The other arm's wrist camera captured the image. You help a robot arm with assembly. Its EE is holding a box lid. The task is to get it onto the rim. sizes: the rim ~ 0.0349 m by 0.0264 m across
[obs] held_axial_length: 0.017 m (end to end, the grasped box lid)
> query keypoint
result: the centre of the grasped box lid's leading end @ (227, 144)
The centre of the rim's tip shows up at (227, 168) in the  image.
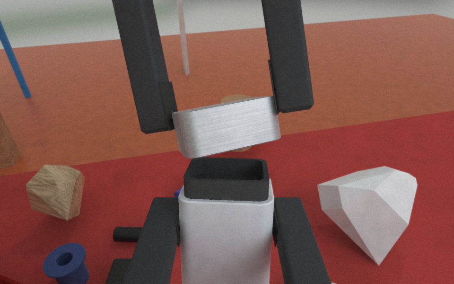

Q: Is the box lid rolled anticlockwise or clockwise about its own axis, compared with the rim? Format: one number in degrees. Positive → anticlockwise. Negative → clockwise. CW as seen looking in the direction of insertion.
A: 20.0

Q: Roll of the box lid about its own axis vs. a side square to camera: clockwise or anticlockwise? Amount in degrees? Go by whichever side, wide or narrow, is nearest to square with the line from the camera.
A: 14.3° anticlockwise

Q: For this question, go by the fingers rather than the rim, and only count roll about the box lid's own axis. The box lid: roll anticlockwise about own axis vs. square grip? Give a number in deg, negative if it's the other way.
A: 30.6

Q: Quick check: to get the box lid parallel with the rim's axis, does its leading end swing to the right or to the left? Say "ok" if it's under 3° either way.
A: Left

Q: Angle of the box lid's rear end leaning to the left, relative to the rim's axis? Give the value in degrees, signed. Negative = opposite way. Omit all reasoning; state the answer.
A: 10.6

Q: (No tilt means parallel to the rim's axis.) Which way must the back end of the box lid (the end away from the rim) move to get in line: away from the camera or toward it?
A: Toward it

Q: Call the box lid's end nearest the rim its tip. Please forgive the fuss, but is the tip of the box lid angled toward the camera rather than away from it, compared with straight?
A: Yes

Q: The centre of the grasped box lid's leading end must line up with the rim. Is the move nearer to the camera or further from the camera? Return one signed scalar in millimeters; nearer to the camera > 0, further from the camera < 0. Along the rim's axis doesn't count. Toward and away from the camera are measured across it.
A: 0.0
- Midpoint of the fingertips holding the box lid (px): (224, 121)
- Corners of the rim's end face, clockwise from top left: (192, 156), (266, 158), (270, 182), (181, 179)
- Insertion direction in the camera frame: [-0.01, 0.96, 0.30]
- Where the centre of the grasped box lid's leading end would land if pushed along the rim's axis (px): (227, 168)
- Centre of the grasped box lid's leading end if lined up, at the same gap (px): (227, 144)
